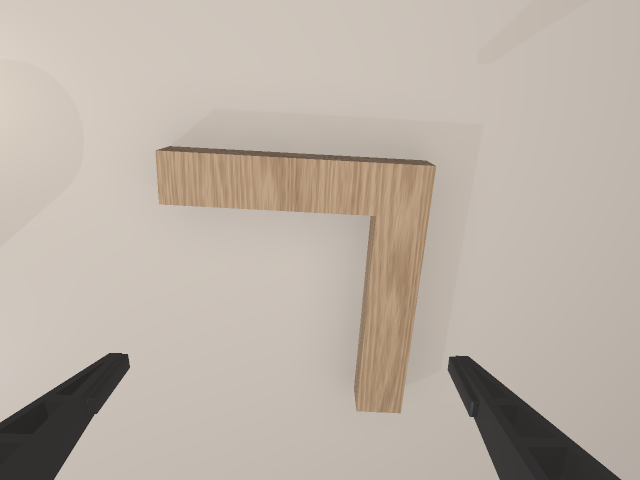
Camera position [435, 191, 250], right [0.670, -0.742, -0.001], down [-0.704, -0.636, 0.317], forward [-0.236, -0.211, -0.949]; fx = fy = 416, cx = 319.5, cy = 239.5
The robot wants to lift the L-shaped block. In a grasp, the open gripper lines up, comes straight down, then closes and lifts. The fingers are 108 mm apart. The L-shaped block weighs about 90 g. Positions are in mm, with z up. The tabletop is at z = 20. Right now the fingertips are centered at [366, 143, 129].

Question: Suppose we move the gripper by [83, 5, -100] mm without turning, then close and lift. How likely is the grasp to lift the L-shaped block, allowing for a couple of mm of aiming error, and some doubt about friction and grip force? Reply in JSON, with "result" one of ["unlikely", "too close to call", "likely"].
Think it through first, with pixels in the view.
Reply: Open fingertips: [295, 137] and [504, 139]
Their height above the table: 9 mm
Way in: clear.
Between the pads: nothing. They close 6 mm to the side of it.
Answer: {"result": "unlikely"}
